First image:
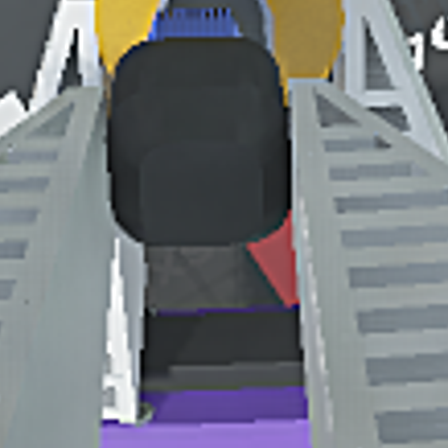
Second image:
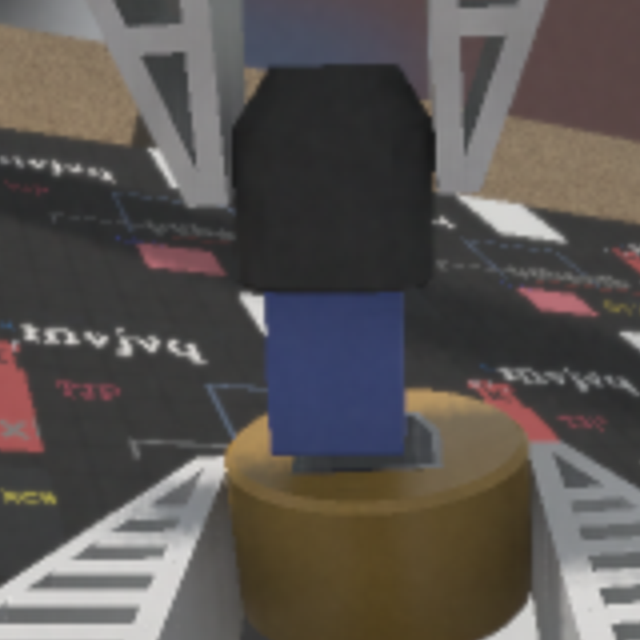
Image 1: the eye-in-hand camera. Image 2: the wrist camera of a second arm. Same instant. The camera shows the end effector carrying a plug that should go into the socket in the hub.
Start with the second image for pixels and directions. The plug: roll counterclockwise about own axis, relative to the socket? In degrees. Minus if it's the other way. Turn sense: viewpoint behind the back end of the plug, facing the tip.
-1
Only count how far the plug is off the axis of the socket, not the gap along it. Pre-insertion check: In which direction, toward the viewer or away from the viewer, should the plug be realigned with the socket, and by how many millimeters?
Away from the viewer, 2.9 mm
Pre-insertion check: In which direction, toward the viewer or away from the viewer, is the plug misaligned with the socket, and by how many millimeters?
Toward the viewer, 2.9 mm
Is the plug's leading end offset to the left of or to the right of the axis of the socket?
Left
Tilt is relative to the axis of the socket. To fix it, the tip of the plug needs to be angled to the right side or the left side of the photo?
It needs to be angled to the right side.
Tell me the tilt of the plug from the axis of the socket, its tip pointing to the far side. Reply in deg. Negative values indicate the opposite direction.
-4
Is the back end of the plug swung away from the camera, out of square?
Yes
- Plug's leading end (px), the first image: [194, 57]
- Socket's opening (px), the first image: [213, 29]
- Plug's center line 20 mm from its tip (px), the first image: [197, 121]
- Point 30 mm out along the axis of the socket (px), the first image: [212, 144]
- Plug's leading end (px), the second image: [341, 435]
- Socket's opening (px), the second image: [368, 441]
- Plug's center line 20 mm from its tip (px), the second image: [337, 248]
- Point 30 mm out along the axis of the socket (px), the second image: [351, 167]
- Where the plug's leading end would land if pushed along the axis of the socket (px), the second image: [343, 453]
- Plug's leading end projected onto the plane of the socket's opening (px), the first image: [194, 50]
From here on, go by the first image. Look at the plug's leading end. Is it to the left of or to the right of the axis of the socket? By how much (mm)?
Left, 2.4 mm
